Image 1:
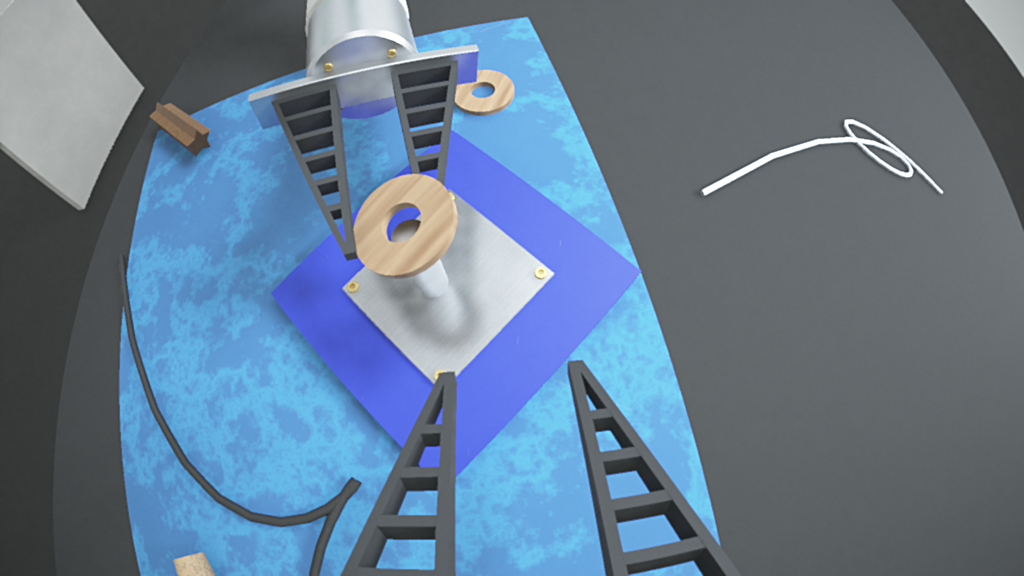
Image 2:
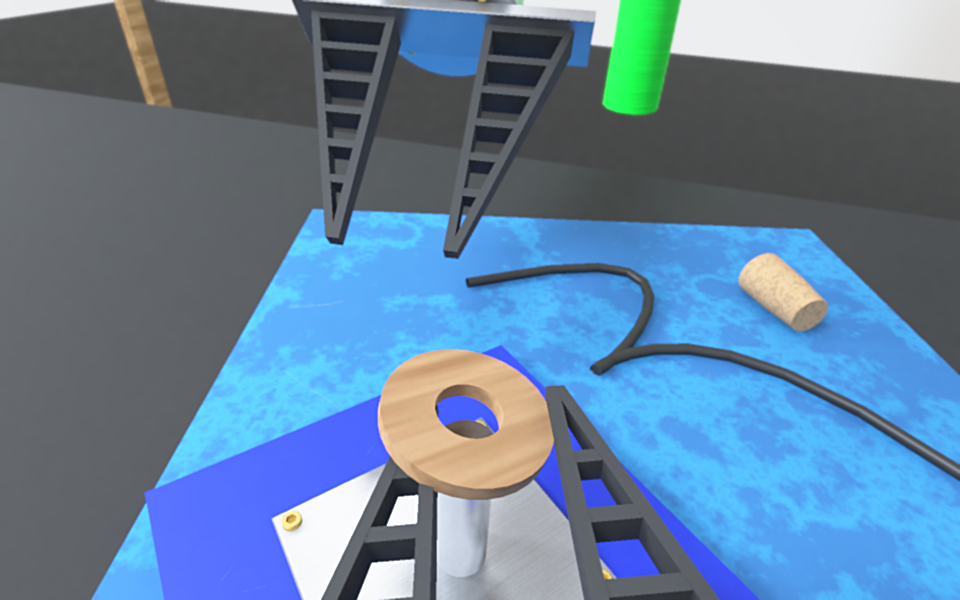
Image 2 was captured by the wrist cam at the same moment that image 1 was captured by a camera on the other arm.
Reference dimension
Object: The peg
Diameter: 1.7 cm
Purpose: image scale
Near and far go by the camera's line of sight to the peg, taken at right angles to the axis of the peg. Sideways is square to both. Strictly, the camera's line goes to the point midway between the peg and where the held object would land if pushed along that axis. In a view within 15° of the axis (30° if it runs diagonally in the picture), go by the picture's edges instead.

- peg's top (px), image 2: (465, 443)
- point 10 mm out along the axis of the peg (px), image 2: (466, 419)
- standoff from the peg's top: 8.5 mm
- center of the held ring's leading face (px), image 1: (405, 227)
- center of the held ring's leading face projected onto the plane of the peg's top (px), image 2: (464, 443)

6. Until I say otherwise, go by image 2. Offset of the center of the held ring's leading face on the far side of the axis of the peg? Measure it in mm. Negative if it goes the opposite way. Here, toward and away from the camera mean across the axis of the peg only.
+0.2
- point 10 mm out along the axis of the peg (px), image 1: (404, 224)
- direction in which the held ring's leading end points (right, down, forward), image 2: [-0.24, 0.79, 0.57]
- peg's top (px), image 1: (409, 236)

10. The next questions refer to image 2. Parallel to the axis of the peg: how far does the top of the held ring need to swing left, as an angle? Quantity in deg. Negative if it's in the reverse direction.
+11

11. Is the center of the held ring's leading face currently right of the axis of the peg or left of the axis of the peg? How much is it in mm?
left, 0.2 mm
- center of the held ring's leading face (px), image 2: (465, 422)
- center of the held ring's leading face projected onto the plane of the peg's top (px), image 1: (410, 236)

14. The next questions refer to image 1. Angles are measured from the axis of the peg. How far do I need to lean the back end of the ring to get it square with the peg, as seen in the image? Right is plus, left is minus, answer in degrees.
11°

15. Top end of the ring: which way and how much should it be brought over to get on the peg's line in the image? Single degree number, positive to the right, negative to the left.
11°
